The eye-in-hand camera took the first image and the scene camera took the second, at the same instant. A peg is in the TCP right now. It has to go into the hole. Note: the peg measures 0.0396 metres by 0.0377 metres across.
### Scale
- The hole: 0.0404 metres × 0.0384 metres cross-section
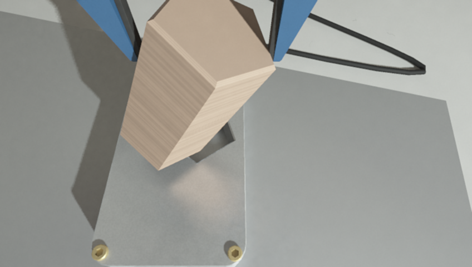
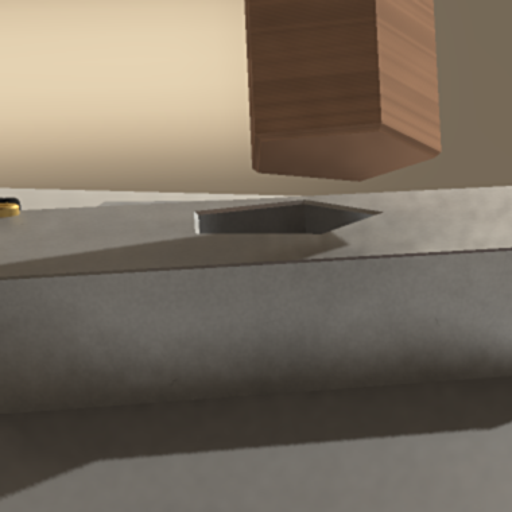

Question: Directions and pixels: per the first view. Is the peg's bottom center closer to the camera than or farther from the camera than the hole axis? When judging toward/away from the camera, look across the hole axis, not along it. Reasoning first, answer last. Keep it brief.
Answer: The first view: bottom at [163, 132], hole at [199, 128]
The second view: bottom at [338, 158], hole at [280, 217]
Let g be the gap along the axis, d the offset away from the first view's camera, and s the offset to the right in the first view
s ≈ -19.3 mm
In the first view it looks 0.2 mm out along the axis: 0.52 g + 0.85 d + 0.1 s = 0.2
In the second view it looks 11.2 mm out along the axis: 0.98 g - 0.06 d + 0.16 s = 11.2
Solving: g = 14.2 mm, d = -6.2 mm
So: Closer

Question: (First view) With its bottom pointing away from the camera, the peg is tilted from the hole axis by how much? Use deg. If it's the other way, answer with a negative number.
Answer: 10

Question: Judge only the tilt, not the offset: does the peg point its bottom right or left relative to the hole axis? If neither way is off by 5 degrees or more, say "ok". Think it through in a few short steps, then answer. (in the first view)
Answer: Bottom at [163, 132]
50 mm back along its center line: [194, 75]
If it were straight, that would be at [137, 60]
The difference has a component of 52.3 px right
At about 2.86 px/mm, that's 52.3 / 2.86 = 18.3 mm
Its top leans asin(18.3 / 50) = 21° that way, so its bottom points left
So: Left

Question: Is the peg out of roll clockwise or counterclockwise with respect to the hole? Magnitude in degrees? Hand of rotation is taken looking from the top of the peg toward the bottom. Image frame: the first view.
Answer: 0 degrees

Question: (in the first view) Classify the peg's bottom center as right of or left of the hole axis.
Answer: Left

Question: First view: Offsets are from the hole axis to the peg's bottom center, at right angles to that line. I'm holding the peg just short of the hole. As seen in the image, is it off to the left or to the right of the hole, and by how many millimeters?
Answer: To the left, 19.3 mm
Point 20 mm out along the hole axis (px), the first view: [197, 108]
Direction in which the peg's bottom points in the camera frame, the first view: [-0.44, 0.41, 0.80]
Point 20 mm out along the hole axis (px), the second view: [273, 121]
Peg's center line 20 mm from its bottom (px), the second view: [334, 59]
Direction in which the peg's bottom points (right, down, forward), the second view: [0.05, 1.00, -0.04]
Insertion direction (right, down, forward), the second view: [0.01, 0.93, 0.36]
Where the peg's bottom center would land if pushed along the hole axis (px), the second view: [342, 228]
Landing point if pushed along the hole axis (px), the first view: [168, 145]

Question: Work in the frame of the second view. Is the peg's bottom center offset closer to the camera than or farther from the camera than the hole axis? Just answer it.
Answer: Closer
